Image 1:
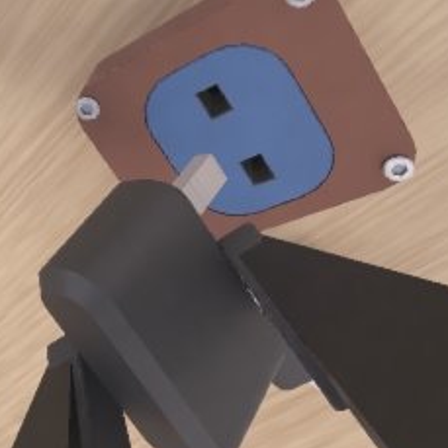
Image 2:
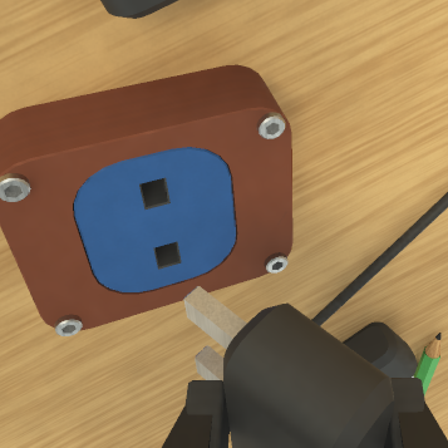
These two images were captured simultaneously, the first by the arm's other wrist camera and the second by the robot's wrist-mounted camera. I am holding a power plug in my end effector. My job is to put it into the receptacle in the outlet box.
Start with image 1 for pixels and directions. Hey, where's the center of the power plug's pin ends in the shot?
(239, 209)

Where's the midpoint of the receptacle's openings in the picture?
(236, 136)

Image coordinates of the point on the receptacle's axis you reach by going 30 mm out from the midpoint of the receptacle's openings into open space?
(242, 203)

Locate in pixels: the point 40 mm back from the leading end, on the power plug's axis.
(130, 369)

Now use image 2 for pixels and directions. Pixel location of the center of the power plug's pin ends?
(196, 330)

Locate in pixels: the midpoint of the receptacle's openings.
(161, 226)

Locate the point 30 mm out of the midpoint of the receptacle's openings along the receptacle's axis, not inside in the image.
(191, 326)

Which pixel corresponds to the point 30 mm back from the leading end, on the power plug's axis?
(308, 423)

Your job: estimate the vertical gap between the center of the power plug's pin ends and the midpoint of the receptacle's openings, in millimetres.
31 mm

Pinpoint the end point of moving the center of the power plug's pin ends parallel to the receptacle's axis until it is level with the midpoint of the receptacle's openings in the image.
(164, 225)

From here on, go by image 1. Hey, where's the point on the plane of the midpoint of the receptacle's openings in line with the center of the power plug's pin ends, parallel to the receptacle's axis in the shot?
(233, 137)

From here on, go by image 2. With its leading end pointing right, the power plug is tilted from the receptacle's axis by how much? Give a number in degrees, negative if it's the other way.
-29

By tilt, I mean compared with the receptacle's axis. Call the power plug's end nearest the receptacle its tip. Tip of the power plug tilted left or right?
Left

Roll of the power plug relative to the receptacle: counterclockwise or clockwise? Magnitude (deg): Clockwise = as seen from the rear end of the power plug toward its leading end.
0 degrees

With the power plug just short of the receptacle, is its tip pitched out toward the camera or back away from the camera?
Out toward the camera

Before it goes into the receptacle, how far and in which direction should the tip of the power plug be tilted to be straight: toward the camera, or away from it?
4° away from the camera

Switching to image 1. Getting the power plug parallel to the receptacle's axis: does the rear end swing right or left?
right
